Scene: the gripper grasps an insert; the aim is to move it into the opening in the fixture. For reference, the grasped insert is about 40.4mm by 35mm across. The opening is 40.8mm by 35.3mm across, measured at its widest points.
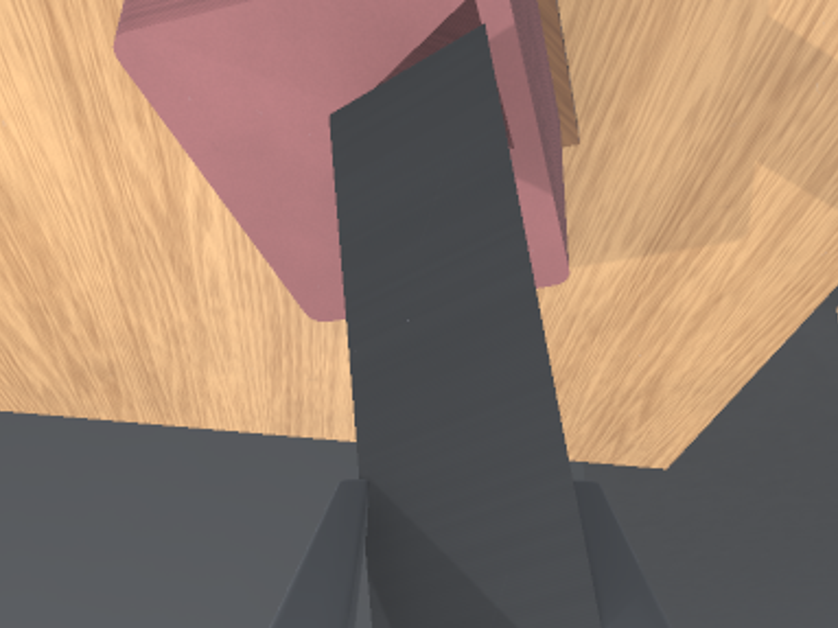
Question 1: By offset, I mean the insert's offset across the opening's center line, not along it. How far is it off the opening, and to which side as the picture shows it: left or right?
3.4 mm to the left
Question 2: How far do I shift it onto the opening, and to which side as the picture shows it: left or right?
3.4 mm to the right
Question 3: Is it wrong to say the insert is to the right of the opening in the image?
Yes
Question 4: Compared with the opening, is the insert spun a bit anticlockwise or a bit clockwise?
clockwise
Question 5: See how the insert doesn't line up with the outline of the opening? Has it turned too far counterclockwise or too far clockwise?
clockwise
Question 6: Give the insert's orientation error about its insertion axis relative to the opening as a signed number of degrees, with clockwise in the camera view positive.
16°
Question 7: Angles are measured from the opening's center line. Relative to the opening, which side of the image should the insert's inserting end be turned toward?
Right
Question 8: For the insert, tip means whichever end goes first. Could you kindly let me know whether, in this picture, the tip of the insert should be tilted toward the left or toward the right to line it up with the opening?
The tip should be tilted toward the right.
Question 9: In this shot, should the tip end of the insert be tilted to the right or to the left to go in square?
It should be tilted to the right.
